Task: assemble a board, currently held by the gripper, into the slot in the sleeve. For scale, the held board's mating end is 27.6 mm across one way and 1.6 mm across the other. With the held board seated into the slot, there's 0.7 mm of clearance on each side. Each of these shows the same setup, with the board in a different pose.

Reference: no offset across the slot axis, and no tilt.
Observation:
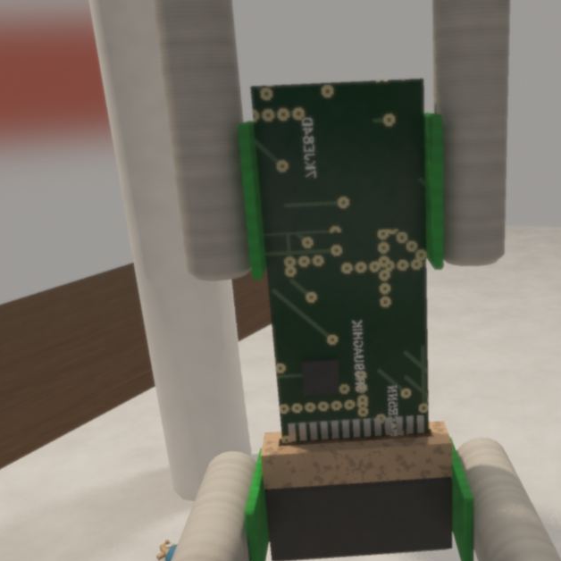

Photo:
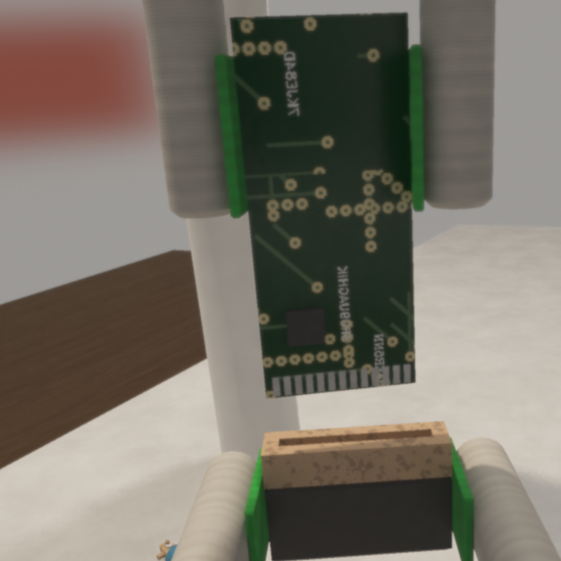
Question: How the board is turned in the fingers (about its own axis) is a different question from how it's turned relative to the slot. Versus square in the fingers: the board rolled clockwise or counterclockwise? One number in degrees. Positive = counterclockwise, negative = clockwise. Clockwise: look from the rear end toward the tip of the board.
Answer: 12
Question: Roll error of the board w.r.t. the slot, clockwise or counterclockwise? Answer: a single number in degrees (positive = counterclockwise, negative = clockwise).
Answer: 6
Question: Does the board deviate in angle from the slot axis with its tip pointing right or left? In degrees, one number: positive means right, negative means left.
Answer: 0
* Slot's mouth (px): (355, 437)

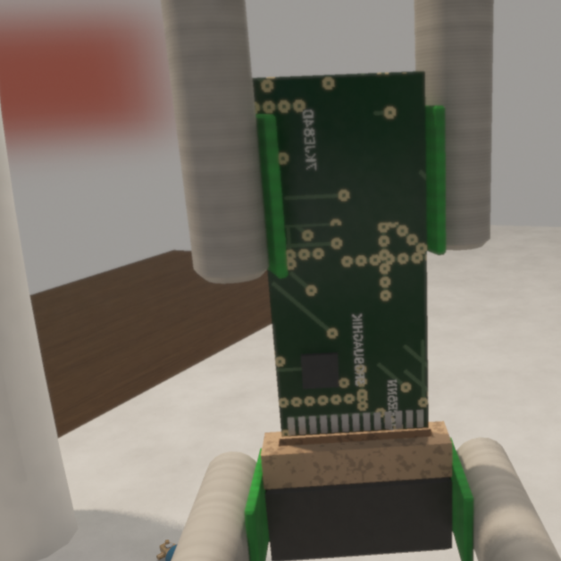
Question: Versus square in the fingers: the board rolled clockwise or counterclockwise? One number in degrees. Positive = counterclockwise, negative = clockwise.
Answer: -20
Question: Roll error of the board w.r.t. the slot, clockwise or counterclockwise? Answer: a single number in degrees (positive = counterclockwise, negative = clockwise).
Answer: 0
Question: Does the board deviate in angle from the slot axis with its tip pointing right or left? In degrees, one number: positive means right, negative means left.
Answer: 0
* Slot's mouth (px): (355, 437)

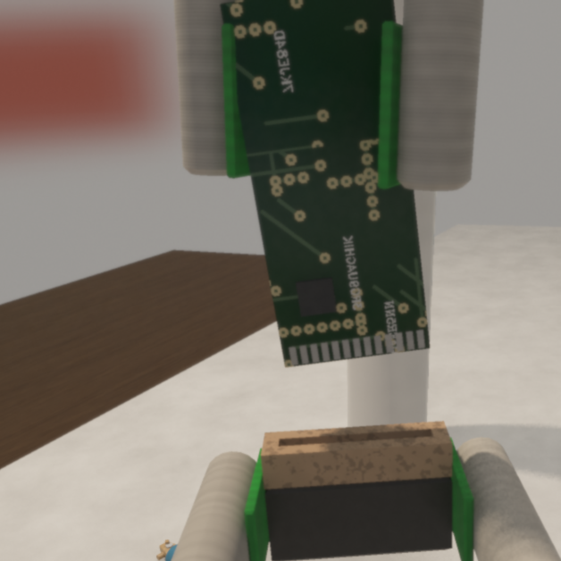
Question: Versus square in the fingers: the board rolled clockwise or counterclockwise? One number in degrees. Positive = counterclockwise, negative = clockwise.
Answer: 22
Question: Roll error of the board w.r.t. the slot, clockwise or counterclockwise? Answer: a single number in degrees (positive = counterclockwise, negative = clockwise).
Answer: -1
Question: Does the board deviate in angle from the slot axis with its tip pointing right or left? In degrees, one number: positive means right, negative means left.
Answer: 5
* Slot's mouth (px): (355, 437)

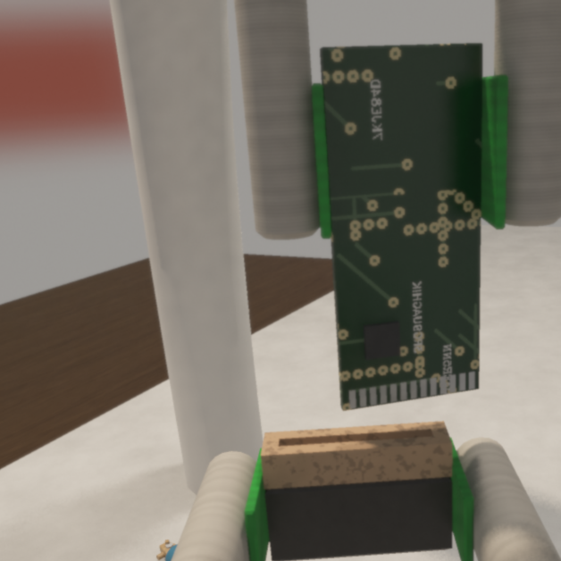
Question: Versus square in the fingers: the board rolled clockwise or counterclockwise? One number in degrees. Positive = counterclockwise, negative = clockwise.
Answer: 12
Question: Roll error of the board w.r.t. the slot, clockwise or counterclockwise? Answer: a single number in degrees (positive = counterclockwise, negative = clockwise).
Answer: 12
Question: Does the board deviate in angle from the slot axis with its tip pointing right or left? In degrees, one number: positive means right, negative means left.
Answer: 0
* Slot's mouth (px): (355, 437)

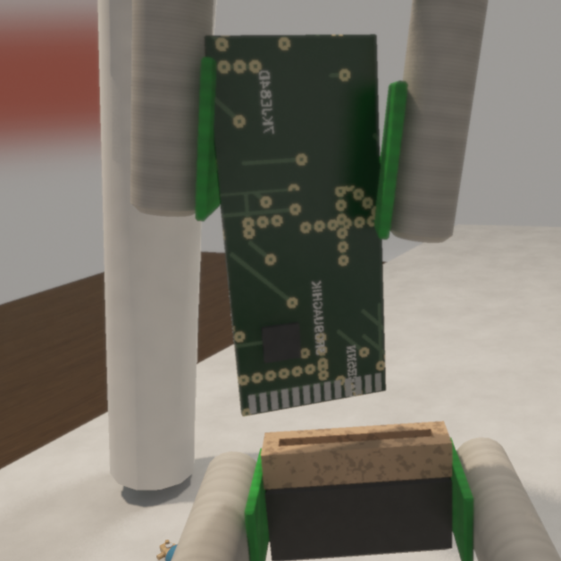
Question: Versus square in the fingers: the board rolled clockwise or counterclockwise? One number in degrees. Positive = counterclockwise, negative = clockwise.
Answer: 17
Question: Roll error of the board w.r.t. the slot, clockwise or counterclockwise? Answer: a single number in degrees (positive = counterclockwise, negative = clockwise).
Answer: 16
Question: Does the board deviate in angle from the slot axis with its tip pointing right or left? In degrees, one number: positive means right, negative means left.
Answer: 0
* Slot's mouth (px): (355, 437)

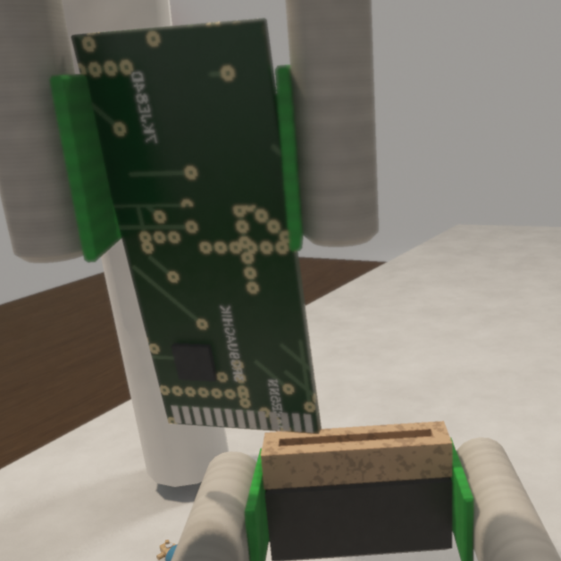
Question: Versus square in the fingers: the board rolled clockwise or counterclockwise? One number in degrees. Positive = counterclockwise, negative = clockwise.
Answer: -17
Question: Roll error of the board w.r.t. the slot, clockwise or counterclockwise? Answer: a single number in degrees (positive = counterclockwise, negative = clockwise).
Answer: -17
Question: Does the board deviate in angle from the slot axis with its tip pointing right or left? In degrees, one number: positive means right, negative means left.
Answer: 3
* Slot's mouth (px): (355, 437)

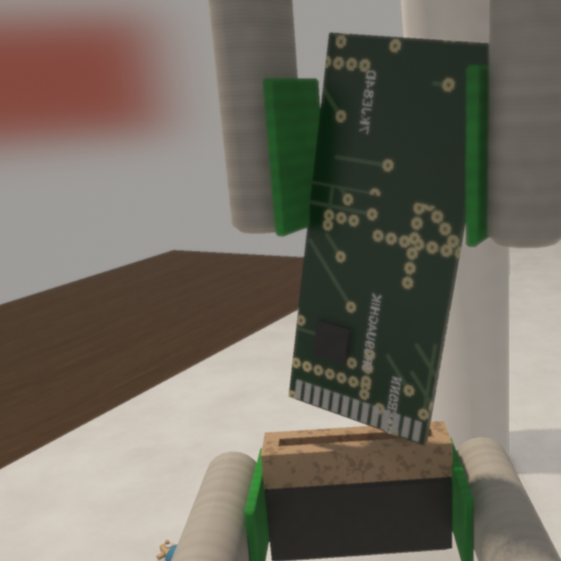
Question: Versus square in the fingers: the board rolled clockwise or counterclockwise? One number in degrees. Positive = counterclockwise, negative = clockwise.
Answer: -3
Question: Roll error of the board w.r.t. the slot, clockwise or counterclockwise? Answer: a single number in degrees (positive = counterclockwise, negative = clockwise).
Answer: -32
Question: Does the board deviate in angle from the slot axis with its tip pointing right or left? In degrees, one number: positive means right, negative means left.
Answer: -10
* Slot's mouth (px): (355, 437)
